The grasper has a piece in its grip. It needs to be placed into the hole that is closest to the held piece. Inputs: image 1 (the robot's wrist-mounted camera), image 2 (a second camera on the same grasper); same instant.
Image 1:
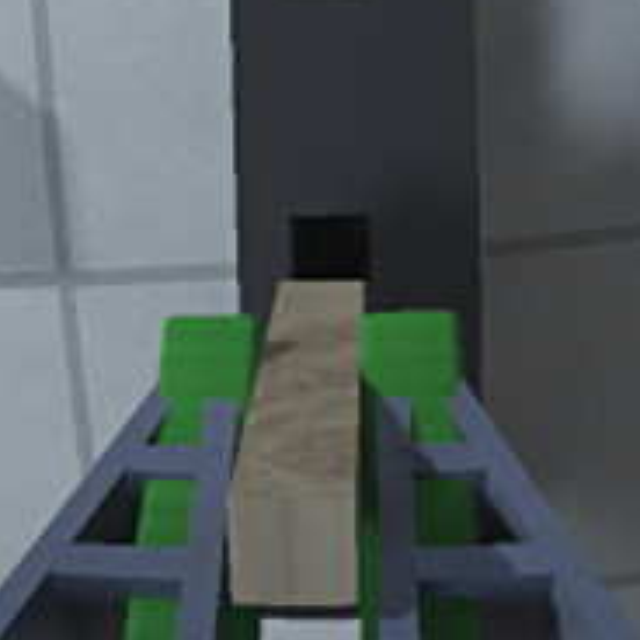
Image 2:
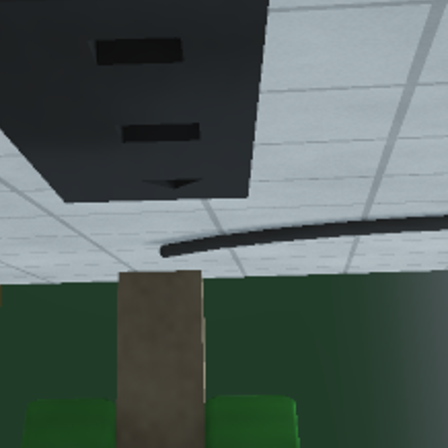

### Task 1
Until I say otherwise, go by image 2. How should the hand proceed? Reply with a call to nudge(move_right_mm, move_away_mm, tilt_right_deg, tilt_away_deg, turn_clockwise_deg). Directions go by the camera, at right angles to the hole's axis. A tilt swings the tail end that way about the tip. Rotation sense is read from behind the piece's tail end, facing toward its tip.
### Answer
nudge(0.0, 3.5, 1, 5, 0)
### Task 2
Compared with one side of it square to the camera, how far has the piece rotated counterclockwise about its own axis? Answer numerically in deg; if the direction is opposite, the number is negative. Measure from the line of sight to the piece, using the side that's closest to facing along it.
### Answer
3
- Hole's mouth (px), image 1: [330, 253]
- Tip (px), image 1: [322, 320]
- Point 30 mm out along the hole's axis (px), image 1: [314, 325]
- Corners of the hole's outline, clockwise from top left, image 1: [289, 215], [369, 213], [371, 291], [291, 292]
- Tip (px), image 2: [161, 278]
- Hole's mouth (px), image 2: [159, 133]
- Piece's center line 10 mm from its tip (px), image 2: [162, 394]
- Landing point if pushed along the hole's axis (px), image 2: [159, 125]
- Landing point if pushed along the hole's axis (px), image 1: [329, 286]
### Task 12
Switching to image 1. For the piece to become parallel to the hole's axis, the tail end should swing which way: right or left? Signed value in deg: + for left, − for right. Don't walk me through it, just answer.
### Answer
0
